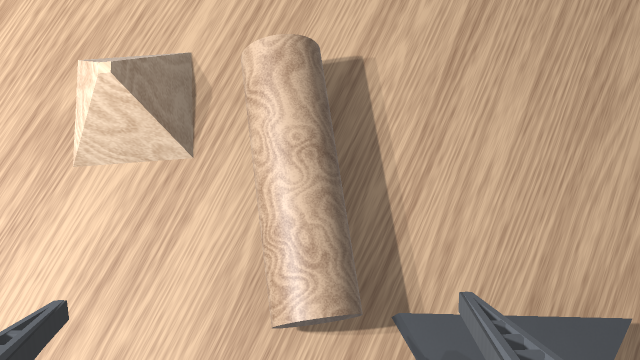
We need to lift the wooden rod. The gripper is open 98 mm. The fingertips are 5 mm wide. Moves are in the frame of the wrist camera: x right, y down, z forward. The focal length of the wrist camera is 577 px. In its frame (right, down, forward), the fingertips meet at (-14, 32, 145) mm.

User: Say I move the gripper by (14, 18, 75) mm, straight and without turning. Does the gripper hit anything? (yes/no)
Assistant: no

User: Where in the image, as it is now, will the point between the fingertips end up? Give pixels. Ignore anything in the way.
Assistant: (321, 309)

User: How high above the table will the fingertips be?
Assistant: 50 mm

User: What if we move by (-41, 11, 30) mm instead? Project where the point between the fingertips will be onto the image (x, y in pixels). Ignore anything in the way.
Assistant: (139, 321)

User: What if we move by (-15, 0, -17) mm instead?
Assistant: (189, 322)

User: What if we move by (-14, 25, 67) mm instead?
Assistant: (242, 333)

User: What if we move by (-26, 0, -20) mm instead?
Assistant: (133, 325)
